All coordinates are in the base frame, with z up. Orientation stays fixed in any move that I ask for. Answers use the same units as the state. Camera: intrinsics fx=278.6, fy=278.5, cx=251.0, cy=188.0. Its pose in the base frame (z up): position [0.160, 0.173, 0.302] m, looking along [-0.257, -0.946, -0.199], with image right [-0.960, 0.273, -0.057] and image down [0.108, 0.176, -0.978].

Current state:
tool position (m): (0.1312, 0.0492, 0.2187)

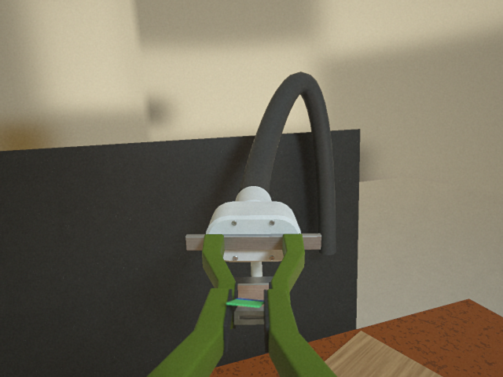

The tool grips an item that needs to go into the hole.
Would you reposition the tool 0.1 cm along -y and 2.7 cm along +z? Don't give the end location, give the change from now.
(0.0000, -0.0010, 0.0270)
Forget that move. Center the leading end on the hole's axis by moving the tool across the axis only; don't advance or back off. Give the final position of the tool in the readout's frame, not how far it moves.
(0.1327, 0.0534, 0.2108)
